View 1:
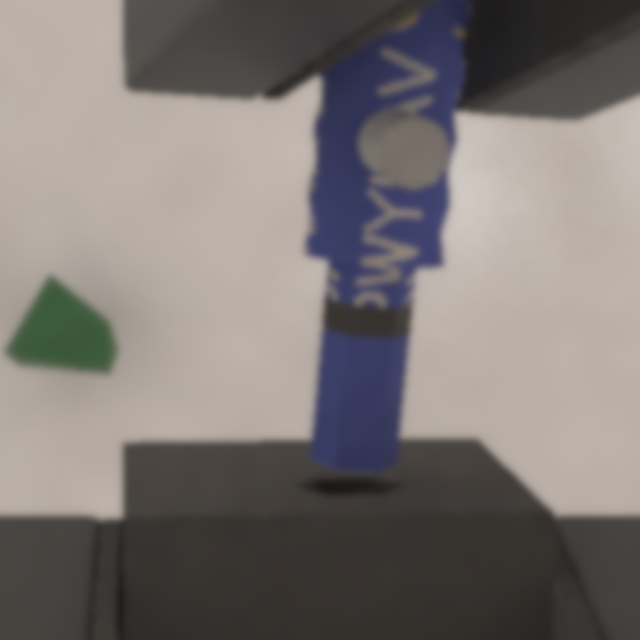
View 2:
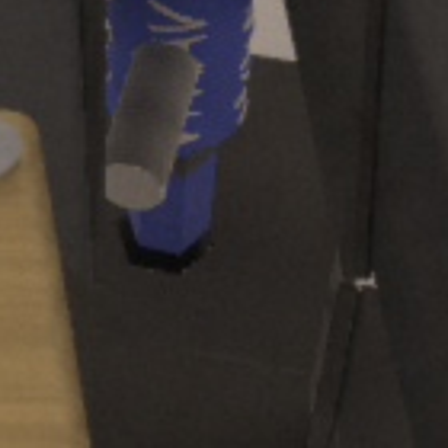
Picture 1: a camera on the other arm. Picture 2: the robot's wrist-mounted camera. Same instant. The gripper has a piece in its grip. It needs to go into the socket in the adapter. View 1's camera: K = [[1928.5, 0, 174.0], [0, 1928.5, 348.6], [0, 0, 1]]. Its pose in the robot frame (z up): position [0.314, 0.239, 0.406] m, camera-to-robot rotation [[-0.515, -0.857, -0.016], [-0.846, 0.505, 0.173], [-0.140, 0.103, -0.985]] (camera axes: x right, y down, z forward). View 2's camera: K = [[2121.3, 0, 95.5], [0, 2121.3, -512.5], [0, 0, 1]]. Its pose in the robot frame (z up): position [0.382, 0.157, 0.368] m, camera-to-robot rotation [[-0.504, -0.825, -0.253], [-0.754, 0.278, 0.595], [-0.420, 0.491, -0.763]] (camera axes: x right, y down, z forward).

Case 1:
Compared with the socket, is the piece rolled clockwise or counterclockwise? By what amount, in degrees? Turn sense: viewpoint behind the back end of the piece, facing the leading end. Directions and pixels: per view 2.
0°

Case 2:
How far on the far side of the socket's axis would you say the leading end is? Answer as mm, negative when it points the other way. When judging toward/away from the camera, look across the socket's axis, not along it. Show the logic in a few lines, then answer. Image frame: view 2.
View 2: leading end at [167, 219], socket at [165, 232]
View 1: leading end at [353, 462], socket at [349, 485]
Let g be the gap along the axis, d the offset away from view 2's camera, and s the offset to the right in view 2
s ≈ 0.2 mm
In view 2 it looks 0.8 mm out along the axis: 0.61 g + 0.79 d = 0.8
In view 1 it looks 1.5 mm out along the axis: 0.98 g + 0.19 d + 0.08 s = 1.5
Solving: g = 1.5 mm, d = -0.2 mm
Final answer: -0.2

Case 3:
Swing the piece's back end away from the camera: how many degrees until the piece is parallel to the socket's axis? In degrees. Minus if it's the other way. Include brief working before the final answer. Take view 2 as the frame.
If it were straight, the piece would be seen about 38° from end-on
It's seen about 35° from end-on
Its back end leans 38 - 35 = 3° towards the camera, so its leading end points away from the camera
Final answer: 3

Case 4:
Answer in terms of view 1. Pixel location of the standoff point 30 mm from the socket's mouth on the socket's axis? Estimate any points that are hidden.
[351, 36]

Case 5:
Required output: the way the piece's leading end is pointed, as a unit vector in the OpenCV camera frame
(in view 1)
[-0.08, 0.98, 0.17]

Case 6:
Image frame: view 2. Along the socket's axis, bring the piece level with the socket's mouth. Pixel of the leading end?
[168, 233]

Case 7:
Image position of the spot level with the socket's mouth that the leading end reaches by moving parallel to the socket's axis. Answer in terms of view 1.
[353, 485]

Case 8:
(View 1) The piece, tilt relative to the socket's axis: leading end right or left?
Left

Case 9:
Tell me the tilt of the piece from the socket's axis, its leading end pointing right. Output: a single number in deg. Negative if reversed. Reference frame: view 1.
-5
